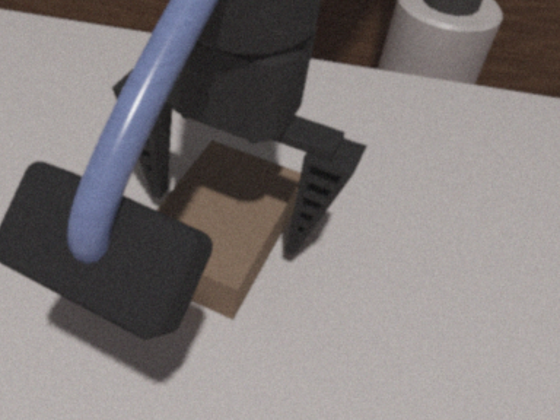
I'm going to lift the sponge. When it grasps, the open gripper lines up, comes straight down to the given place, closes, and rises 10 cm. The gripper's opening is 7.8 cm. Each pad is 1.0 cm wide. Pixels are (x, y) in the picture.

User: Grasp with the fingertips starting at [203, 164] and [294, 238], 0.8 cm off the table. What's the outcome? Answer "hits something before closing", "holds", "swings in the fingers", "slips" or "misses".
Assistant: holds
